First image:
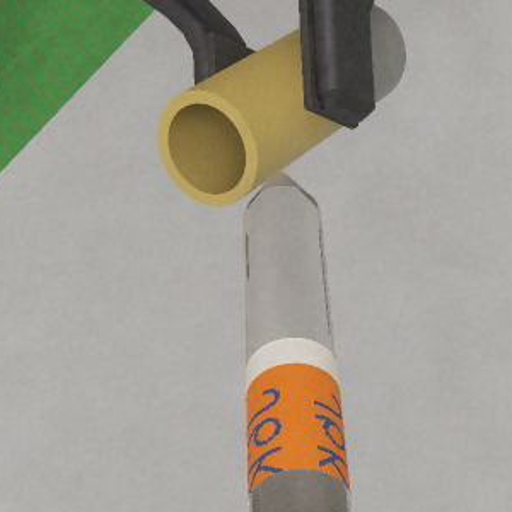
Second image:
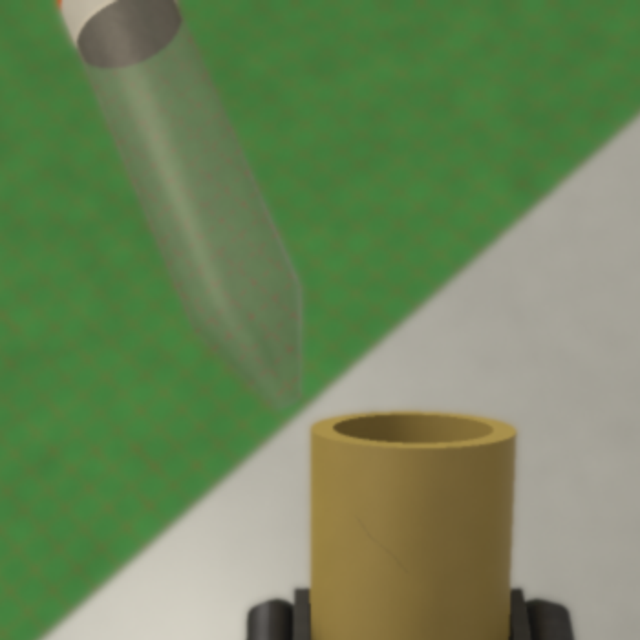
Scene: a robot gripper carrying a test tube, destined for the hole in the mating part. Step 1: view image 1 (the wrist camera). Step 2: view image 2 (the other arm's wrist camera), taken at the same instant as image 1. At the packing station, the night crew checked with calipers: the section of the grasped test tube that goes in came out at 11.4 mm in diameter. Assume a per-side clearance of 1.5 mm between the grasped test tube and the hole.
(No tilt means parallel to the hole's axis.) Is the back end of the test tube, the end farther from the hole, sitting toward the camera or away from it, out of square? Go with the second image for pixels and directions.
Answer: Away from it

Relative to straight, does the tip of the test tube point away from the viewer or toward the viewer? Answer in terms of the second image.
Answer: toward

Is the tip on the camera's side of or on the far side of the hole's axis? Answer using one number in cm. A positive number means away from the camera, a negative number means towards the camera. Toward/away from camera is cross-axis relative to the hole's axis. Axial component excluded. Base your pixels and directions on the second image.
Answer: 0.74

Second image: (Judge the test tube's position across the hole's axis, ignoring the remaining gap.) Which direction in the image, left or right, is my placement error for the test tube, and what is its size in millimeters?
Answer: Left, 11.7 mm

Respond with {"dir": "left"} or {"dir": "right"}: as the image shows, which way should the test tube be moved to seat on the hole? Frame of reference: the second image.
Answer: {"dir": "right"}

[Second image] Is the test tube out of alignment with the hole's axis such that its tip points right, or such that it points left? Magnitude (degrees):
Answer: right, 23 degrees
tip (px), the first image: (279, 179)
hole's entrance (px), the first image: (206, 149)
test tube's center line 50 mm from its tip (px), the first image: (294, 412)
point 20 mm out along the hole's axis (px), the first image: (131, 196)
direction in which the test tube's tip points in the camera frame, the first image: [0.00, -0.74, 0.68]
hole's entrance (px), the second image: (412, 427)
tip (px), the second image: (287, 403)
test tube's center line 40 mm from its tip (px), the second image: (139, 56)
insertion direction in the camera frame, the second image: [0.00, 0.97, 0.23]
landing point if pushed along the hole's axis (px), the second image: (287, 413)
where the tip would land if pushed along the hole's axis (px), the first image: (282, 177)

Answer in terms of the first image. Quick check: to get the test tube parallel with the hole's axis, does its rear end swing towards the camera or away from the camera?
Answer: away
